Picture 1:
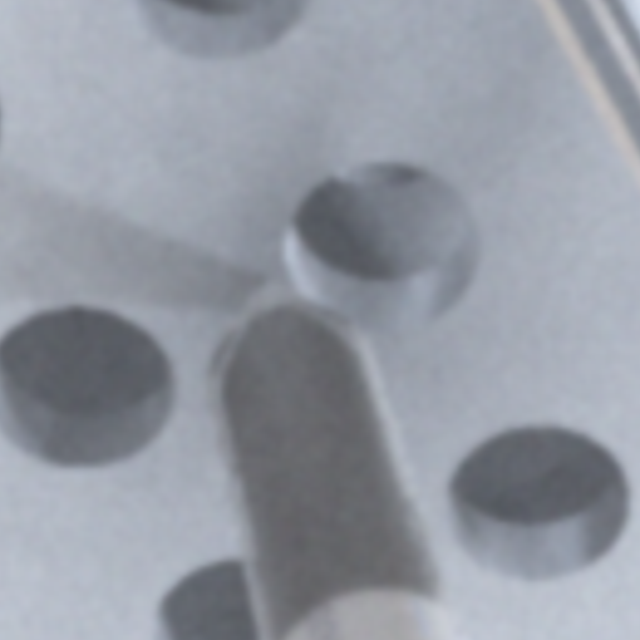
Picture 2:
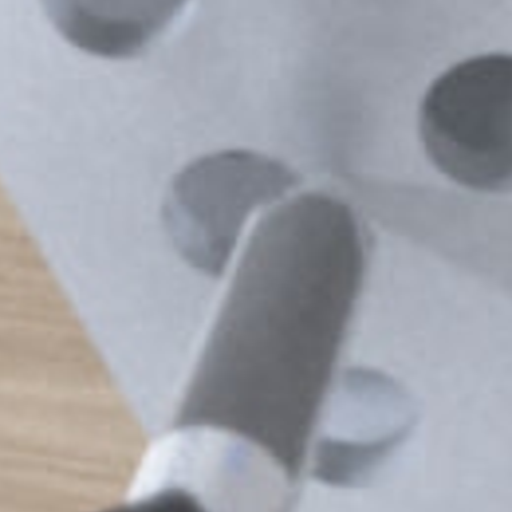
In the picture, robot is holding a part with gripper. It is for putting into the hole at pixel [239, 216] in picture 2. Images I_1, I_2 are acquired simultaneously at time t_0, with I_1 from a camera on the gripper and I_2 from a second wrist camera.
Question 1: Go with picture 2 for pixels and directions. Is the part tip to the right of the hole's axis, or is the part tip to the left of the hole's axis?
right
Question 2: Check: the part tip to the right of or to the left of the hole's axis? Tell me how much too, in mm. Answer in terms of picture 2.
7 mm right
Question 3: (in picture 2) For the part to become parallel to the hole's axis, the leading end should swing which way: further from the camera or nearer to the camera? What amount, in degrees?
1.0 deg further
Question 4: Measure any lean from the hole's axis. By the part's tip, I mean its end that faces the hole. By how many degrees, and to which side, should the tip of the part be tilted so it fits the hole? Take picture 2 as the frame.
9.2° to the left
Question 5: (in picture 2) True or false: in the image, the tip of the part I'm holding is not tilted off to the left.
True
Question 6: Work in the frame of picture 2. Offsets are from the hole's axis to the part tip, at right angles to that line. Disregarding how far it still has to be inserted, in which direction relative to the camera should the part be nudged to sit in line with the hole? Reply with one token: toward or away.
away
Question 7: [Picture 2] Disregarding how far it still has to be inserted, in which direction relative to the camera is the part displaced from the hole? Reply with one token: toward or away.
toward
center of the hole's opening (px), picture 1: (383, 248)
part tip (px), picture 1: (269, 301)
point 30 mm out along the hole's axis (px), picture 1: (389, 540)
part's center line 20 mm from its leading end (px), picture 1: (318, 482)
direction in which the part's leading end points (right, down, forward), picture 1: [-0.20, -0.39, 0.90]
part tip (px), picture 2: (332, 187)
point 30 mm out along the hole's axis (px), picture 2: (208, 461)
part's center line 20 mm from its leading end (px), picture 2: (276, 337)
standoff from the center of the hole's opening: 0 mm
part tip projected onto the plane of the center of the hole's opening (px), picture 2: (333, 184)
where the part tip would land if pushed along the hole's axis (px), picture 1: (270, 298)
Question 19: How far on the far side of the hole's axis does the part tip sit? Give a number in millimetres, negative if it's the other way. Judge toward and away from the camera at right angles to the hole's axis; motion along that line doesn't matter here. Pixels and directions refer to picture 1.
4
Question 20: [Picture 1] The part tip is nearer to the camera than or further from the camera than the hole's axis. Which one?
further
